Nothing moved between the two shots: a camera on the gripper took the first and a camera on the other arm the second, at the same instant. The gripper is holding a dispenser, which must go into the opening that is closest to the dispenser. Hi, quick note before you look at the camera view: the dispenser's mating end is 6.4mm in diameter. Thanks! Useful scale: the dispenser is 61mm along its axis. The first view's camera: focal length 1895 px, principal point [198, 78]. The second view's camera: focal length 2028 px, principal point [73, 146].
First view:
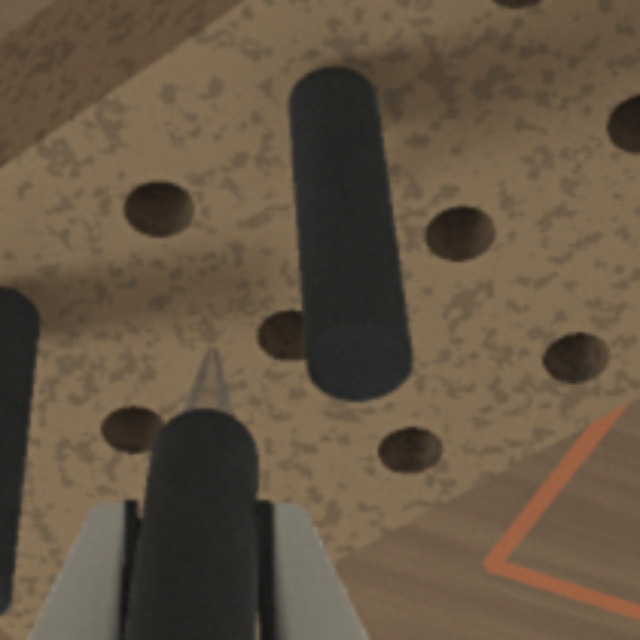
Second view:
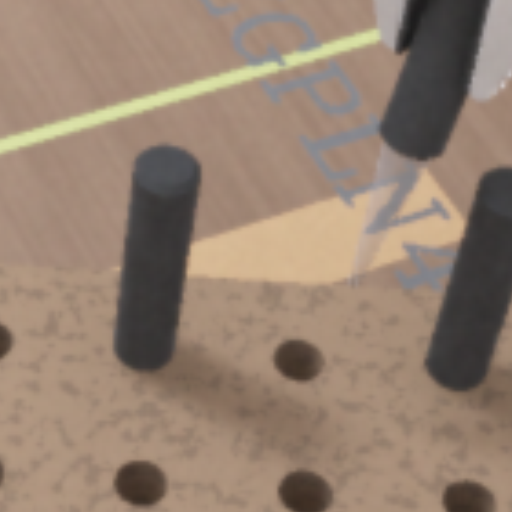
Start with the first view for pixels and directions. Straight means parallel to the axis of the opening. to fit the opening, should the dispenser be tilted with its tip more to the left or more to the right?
left
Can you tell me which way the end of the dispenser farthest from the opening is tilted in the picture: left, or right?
Left
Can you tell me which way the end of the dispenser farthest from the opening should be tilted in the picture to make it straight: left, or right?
Right
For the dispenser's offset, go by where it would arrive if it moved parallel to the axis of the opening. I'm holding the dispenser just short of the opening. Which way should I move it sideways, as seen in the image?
Left.
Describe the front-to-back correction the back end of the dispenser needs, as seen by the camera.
Leaning away from the camera
